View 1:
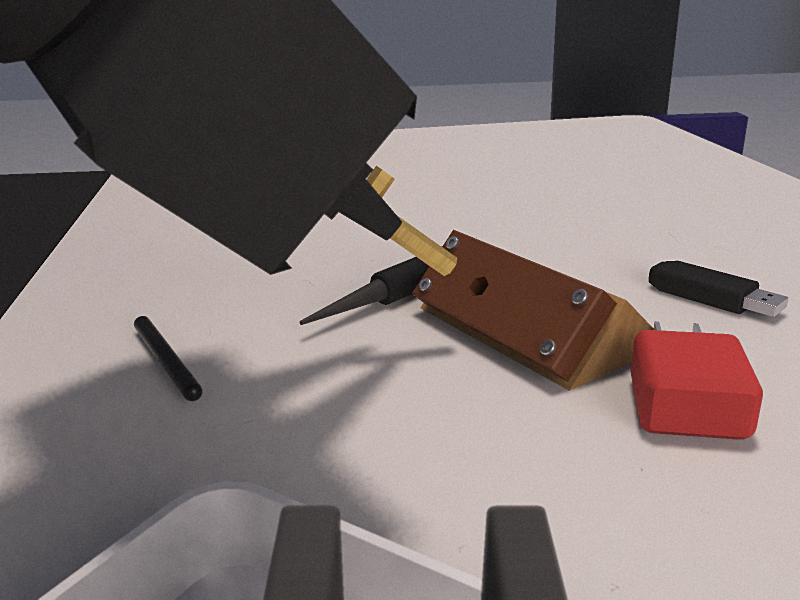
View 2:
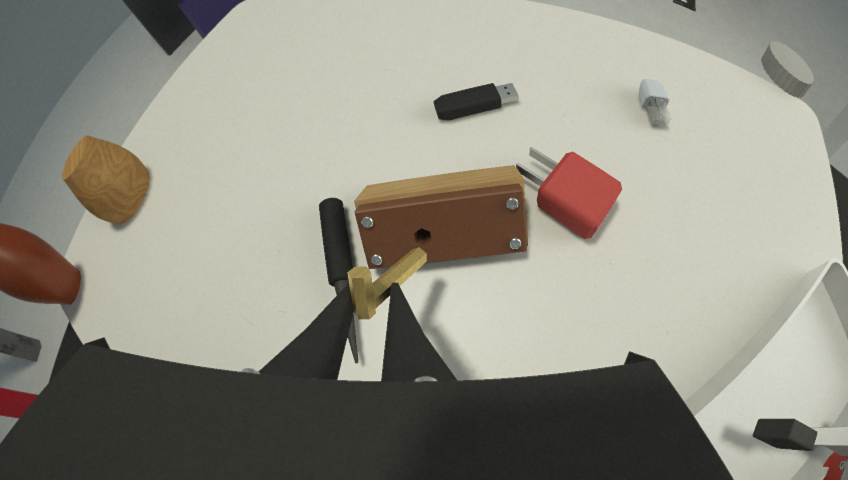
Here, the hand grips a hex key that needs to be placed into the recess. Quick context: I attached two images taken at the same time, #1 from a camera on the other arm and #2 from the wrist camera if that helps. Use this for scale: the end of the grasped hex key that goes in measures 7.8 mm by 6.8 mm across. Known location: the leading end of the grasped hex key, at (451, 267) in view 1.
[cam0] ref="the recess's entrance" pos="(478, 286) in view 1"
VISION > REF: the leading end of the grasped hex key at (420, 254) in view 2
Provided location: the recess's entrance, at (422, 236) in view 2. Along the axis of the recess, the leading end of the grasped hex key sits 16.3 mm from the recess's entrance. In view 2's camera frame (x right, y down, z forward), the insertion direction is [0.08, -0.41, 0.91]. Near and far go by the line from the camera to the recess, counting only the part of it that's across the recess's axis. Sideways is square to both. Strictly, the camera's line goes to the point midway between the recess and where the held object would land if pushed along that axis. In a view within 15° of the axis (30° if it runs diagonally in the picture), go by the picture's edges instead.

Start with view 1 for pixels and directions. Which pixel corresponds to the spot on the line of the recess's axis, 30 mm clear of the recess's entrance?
(429, 246)
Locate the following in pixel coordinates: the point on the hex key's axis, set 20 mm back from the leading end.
(405, 235)
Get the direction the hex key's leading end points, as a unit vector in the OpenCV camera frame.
[0.80, 0.54, 0.27]
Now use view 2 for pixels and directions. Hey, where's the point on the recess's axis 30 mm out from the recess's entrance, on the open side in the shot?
(416, 268)
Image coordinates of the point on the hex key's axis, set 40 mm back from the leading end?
(360, 307)
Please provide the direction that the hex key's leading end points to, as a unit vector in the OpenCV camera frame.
[0.50, -0.42, 0.76]
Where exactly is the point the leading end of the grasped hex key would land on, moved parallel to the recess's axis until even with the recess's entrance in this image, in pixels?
(423, 238)
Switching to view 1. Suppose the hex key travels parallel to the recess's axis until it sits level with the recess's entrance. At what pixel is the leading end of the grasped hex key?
(477, 288)
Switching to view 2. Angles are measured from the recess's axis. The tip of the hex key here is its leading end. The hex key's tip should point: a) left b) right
a
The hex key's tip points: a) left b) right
b
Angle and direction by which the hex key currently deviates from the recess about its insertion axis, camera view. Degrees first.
9.7° clockwise
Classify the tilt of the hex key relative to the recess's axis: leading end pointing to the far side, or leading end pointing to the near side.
near side
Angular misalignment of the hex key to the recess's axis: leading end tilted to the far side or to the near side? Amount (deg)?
near side, 9.2°
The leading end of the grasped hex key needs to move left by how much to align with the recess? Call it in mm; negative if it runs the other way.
0.4
